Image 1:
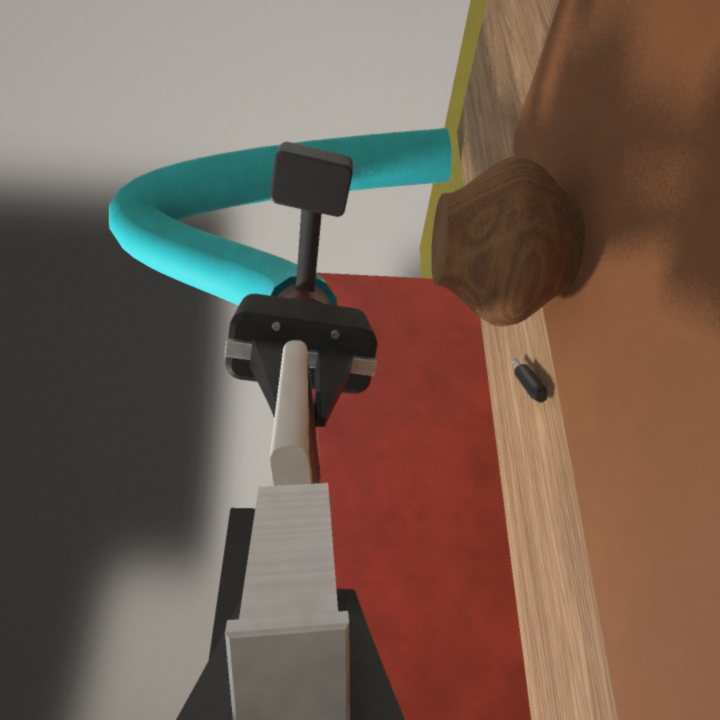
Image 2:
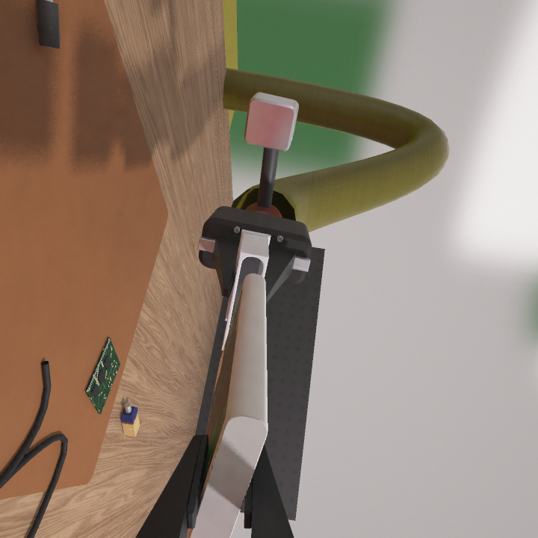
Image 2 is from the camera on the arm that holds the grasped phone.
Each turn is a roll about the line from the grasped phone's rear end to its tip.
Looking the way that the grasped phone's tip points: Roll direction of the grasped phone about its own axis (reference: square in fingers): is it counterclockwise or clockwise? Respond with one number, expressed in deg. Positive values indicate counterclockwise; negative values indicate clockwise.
-15
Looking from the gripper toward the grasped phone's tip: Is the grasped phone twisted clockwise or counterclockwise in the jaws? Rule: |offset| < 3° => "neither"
clockwise
